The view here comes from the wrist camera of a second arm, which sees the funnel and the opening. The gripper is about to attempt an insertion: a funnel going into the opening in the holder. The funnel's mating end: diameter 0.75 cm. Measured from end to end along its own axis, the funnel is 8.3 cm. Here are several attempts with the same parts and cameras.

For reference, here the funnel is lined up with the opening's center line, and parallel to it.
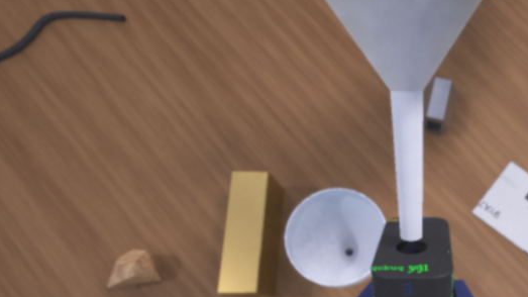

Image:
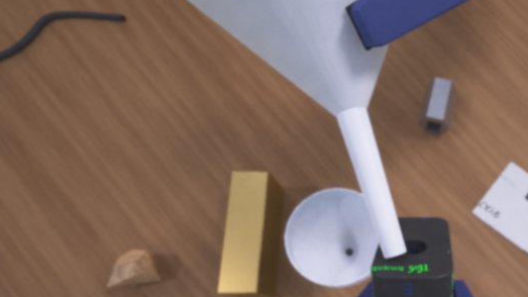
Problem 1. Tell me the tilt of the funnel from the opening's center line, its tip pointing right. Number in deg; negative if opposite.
14
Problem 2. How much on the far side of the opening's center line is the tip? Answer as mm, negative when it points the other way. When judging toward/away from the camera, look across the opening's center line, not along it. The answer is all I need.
-6.9
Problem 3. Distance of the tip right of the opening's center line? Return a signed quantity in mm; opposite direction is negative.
-4.5
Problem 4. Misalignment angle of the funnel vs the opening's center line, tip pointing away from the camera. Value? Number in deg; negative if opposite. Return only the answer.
-20
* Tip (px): [395, 254]
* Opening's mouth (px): [411, 246]

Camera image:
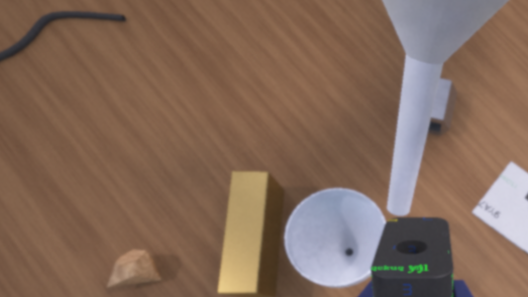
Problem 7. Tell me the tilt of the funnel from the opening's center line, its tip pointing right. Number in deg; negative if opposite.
-11
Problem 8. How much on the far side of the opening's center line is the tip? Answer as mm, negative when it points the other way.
0.0
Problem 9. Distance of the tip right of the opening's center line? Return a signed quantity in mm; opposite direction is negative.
-3.2
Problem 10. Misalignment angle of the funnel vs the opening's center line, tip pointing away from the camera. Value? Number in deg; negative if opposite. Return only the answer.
16
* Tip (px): [398, 208]
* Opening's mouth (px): [411, 246]

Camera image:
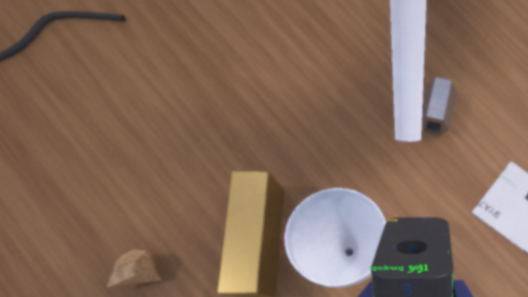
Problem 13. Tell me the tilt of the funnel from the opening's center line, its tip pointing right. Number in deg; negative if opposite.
-2
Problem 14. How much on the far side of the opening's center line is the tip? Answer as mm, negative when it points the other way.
-3.9
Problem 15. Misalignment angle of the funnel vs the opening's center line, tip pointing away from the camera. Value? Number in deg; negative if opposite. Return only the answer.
2
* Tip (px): [408, 138]
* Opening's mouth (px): [411, 246]

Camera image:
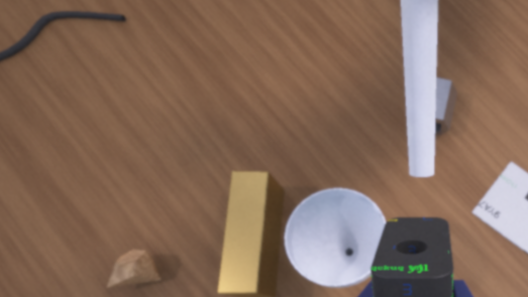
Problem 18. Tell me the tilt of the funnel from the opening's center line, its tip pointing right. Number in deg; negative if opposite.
0
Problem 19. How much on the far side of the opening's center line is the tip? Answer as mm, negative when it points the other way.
-3.9
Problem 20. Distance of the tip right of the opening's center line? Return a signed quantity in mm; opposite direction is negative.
3.1
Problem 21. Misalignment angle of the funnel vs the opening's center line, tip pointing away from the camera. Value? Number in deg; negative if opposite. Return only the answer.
0
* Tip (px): [421, 173]
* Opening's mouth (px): [411, 246]

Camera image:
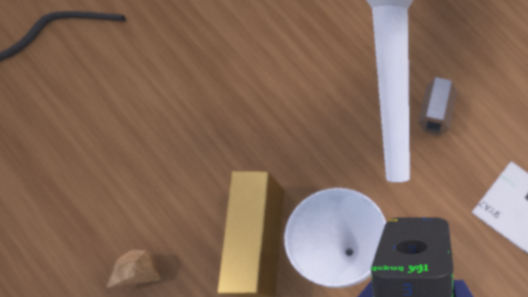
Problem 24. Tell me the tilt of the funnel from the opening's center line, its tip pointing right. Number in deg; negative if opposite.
0
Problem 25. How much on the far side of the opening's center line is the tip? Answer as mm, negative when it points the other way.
1.9
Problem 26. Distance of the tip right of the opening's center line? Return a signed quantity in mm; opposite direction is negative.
-3.0
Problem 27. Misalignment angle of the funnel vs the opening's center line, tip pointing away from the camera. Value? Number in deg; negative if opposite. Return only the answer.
0
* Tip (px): [398, 178]
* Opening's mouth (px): [411, 246]

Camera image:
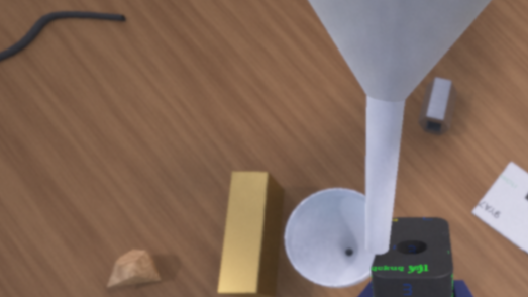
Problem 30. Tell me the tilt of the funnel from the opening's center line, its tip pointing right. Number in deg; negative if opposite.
-7
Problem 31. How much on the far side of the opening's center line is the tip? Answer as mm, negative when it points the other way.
-6.1
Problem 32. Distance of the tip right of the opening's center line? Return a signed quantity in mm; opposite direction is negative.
-9.4
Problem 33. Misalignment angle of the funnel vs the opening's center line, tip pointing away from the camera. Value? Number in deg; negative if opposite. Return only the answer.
9
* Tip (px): [376, 247]
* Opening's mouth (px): [411, 246]

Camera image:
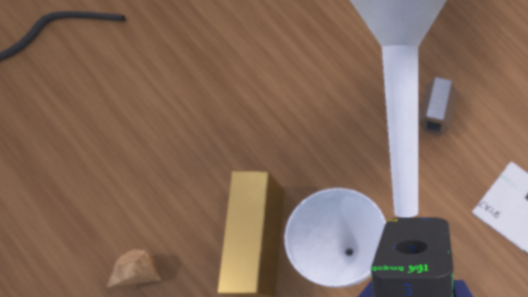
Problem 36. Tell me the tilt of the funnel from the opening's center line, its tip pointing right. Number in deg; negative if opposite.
0
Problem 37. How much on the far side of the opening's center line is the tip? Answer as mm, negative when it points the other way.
-4.0
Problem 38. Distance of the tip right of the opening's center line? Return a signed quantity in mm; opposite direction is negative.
-1.1
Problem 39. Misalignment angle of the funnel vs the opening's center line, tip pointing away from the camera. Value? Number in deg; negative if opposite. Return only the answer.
0
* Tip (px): [406, 213]
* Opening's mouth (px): [411, 246]
